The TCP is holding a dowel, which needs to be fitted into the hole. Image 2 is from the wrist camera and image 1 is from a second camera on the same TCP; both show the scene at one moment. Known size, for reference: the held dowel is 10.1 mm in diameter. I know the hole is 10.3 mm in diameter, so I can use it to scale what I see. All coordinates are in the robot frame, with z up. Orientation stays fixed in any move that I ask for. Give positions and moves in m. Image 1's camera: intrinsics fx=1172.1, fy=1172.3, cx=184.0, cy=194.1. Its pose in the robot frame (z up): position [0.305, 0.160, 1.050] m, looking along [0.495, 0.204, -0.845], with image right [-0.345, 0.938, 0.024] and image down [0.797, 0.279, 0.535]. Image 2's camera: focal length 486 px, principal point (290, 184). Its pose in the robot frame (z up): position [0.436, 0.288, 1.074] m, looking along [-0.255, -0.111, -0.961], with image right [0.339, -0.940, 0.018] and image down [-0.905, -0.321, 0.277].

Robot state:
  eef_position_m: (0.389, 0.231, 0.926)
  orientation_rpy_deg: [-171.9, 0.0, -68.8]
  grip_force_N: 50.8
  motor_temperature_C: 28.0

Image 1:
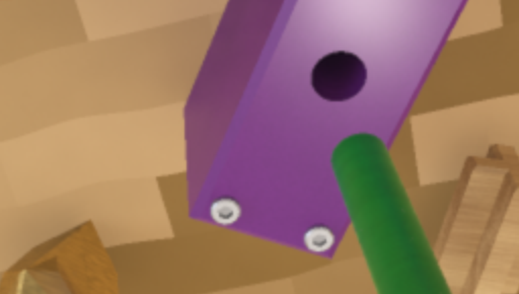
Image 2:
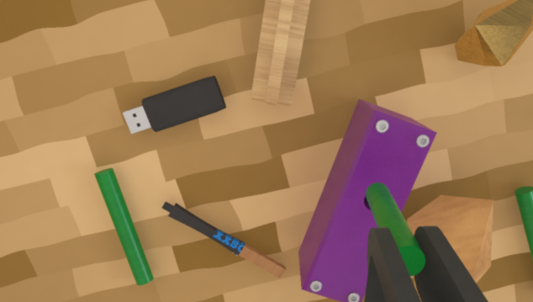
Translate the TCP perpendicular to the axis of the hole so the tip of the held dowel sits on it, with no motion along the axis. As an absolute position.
(0.382, 0.226, 0.926)
